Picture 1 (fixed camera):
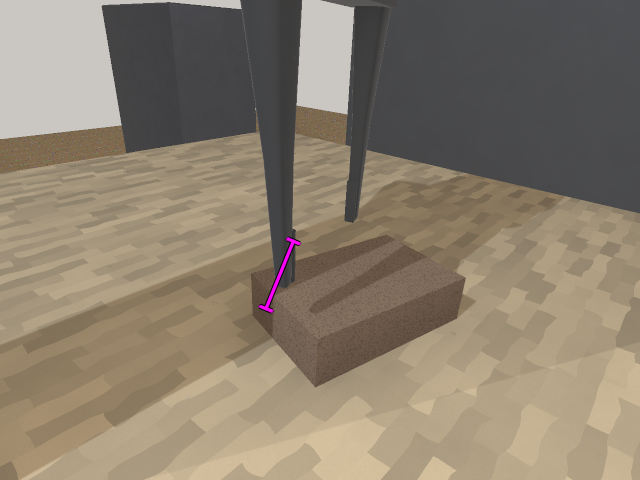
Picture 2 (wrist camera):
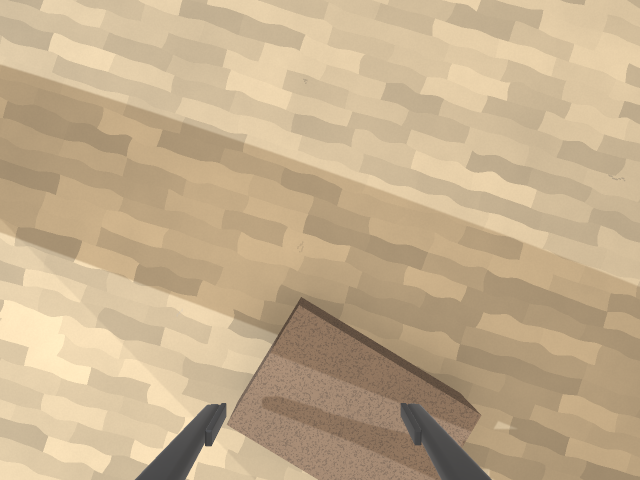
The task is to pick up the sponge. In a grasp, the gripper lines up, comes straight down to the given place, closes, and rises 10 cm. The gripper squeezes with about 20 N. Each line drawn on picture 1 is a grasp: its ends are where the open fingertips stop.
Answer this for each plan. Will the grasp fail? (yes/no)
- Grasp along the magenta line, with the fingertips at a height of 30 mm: yes
